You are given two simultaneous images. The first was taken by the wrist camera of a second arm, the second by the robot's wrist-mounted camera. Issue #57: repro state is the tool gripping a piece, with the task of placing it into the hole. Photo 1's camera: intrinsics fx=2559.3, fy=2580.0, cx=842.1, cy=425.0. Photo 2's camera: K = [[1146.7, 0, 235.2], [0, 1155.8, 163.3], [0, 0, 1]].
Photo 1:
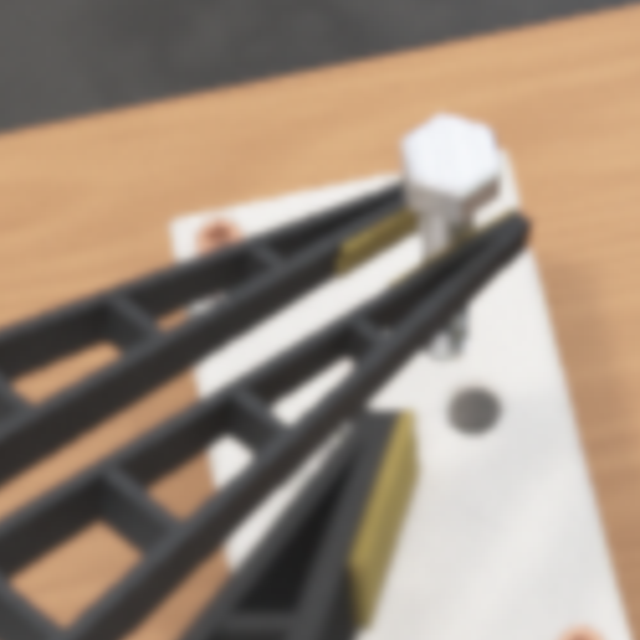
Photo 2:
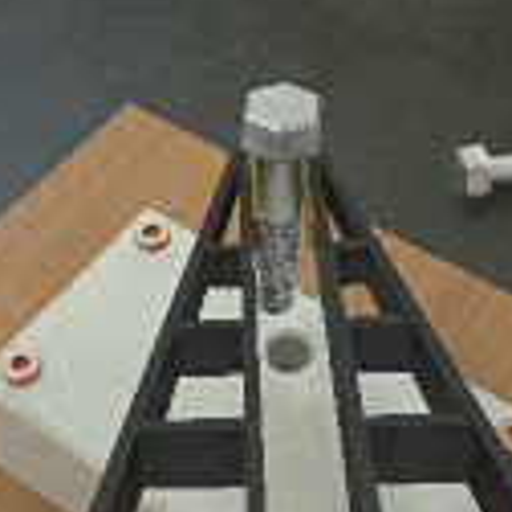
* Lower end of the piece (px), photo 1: (443,342)
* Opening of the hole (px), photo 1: (473,408)
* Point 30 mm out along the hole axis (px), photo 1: (444,265)
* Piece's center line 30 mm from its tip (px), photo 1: (451,165)
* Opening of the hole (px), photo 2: (289,351)
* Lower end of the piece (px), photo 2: (272,301)
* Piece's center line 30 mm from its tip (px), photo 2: (282,119)
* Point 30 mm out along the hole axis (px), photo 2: (293,212)
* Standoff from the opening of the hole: 12.3 mm
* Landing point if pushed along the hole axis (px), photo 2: (271,353)
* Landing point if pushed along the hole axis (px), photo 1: (455,398)

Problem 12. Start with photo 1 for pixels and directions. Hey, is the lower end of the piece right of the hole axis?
No

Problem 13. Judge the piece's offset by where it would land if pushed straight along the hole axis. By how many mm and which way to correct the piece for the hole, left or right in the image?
1.8 mm right

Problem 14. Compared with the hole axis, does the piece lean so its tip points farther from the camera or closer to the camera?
Closer

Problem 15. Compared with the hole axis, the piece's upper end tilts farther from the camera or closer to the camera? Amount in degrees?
Farther, 4°

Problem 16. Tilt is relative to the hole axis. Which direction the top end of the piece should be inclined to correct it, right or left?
It should be inclined to the left.

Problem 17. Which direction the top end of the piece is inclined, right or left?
It is inclined to the right.

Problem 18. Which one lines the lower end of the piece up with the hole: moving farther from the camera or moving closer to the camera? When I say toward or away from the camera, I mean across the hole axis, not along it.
Closer
